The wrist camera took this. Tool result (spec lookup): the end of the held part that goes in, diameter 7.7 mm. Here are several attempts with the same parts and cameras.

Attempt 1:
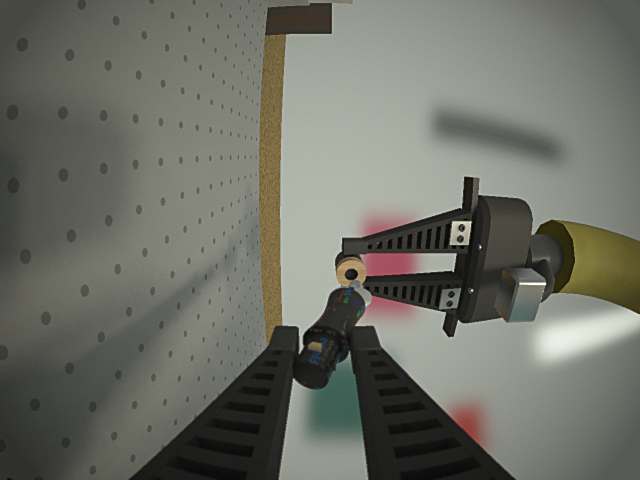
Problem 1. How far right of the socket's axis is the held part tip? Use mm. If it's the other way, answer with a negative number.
1.1
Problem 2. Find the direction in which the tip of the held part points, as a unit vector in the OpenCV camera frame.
[0.33, -0.27, 0.91]
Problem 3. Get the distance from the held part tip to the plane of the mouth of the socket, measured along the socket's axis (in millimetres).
25.9

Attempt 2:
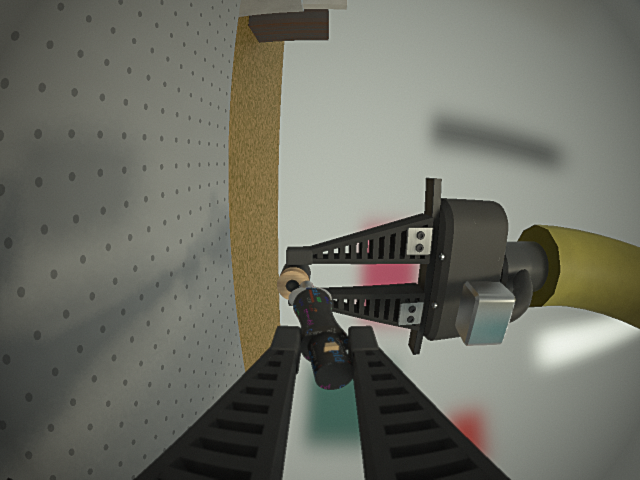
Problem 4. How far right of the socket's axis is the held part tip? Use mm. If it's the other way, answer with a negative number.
7.7
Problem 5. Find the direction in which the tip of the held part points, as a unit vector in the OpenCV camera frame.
[-0.17, -0.26, 0.95]
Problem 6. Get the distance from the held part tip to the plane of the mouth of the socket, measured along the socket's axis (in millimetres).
11.0

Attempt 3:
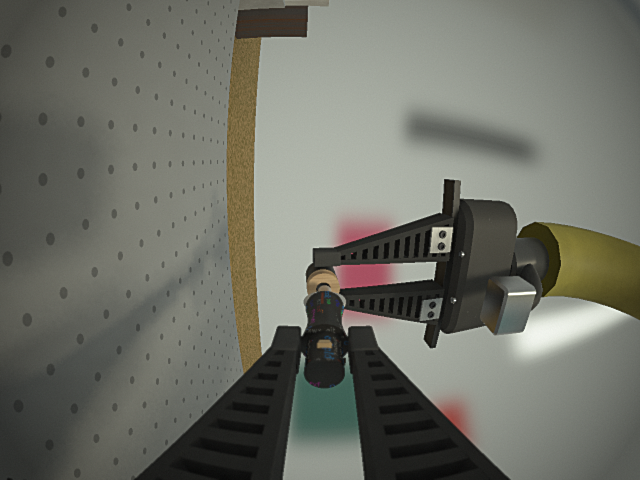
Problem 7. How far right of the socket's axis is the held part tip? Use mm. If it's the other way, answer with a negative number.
0.4
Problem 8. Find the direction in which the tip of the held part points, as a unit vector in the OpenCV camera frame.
[0.02, -0.19, 0.98]
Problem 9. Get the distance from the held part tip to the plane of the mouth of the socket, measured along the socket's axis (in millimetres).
7.2

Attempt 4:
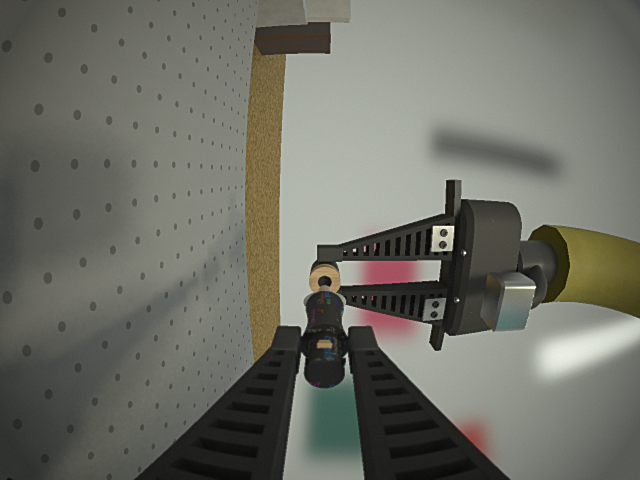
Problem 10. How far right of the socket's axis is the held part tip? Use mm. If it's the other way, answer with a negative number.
0.0
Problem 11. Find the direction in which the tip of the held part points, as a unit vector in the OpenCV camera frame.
[0.02, -0.19, 0.98]
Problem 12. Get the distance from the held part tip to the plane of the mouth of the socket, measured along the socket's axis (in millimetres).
15.2

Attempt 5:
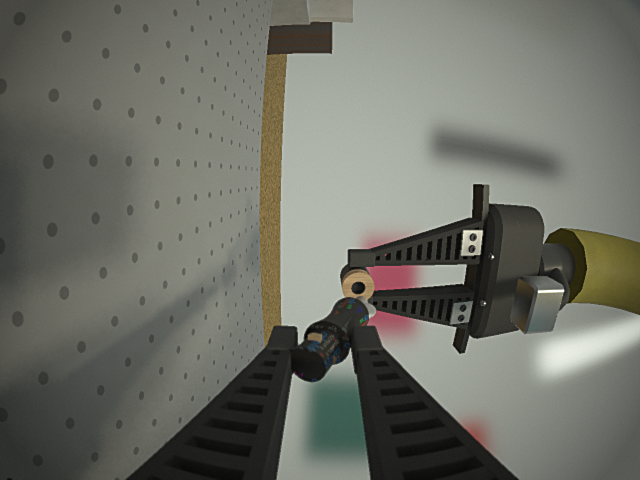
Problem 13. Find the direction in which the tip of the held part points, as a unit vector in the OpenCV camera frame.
[0.38, -0.08, 0.92]
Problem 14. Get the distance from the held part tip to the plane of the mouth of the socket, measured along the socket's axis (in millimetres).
13.1

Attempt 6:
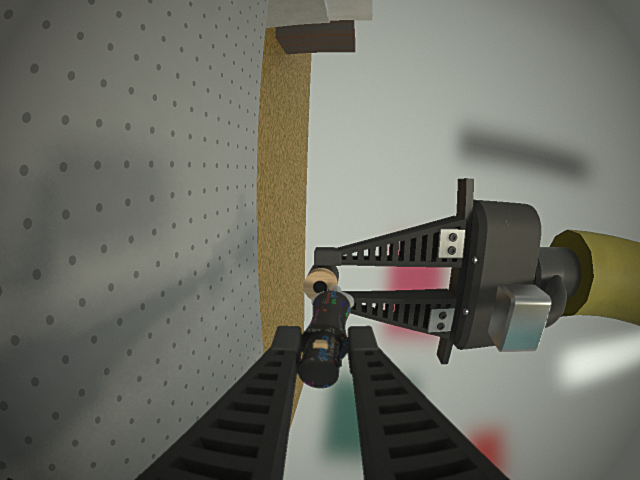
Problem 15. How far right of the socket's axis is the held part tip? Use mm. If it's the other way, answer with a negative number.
8.5
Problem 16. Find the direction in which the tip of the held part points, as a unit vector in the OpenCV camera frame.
[0.12, -0.20, 0.97]
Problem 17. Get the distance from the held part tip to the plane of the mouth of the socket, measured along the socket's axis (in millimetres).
4.5

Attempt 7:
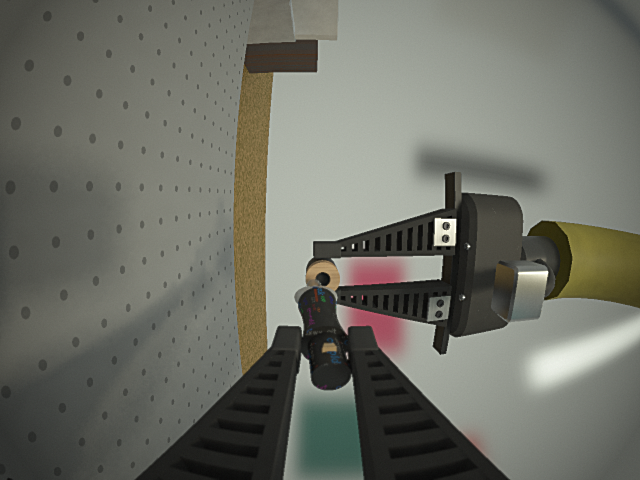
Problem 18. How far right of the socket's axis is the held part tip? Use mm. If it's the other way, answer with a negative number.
-5.5
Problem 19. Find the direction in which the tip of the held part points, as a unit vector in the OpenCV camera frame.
[-0.10, -0.27, 0.96]
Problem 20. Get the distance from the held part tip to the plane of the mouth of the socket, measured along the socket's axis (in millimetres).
2.5

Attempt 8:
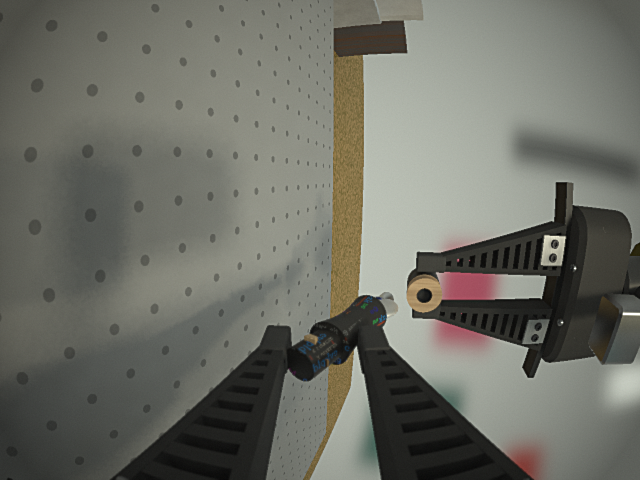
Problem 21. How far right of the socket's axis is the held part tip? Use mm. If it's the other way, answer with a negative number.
-20.0
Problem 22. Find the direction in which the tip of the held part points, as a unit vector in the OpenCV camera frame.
[0.60, -0.15, 0.78]
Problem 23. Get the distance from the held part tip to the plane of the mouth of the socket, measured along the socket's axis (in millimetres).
1.3
